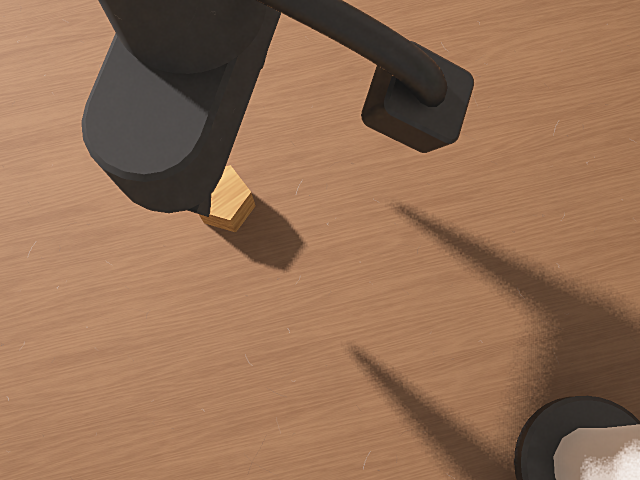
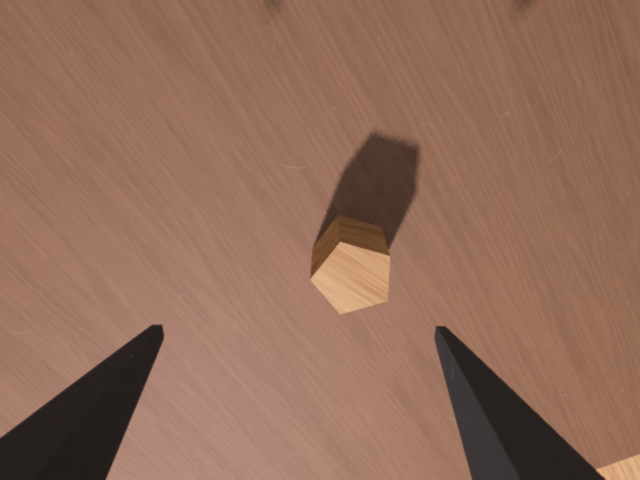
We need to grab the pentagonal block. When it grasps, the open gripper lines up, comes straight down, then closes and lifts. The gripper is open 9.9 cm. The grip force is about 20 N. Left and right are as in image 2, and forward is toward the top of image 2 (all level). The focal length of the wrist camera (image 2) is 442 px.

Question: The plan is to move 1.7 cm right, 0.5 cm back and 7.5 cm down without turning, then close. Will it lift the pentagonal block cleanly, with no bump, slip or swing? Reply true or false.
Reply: true

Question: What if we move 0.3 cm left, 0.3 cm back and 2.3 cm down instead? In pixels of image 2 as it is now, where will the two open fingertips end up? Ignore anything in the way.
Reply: [175, 301] and [414, 302]

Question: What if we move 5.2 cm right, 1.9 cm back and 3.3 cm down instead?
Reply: [308, 322] and [529, 323]

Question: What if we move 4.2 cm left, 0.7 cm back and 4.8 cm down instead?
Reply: [110, 280] and [320, 281]
